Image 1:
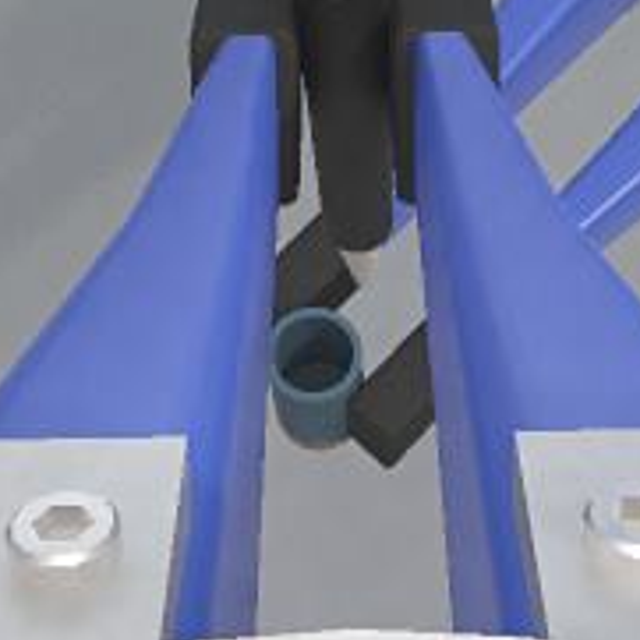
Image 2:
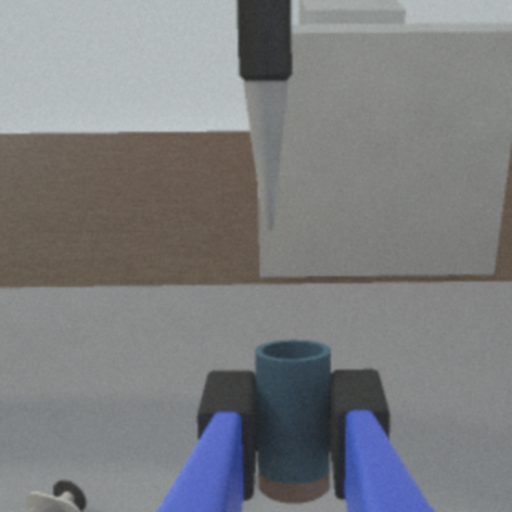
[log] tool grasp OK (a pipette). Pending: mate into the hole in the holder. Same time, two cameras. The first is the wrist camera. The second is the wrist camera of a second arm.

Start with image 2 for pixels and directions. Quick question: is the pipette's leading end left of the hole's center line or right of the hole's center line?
left
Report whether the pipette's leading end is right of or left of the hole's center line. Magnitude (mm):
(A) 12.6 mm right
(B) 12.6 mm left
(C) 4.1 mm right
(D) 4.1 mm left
D
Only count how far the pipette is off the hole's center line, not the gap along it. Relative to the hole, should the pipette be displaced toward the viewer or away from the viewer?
Away from the viewer
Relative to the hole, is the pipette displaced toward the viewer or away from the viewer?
Toward the viewer
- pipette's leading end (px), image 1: [363, 283]
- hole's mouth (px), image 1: [313, 354]
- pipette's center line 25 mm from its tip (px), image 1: [358, 221]
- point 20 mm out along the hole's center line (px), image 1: [308, 311]
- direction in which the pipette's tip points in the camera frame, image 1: [0.03, 0.43, 0.90]
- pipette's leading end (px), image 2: [269, 230]
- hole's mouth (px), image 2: [292, 350]
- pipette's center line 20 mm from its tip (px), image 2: [266, 110]
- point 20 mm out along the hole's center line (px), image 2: [291, 247]
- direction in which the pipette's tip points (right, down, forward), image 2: [0.02, 0.93, 0.36]
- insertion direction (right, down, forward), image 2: [0.02, 0.93, 0.38]
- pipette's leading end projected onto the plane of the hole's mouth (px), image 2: [271, 361]
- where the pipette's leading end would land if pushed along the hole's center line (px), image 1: [364, 337]
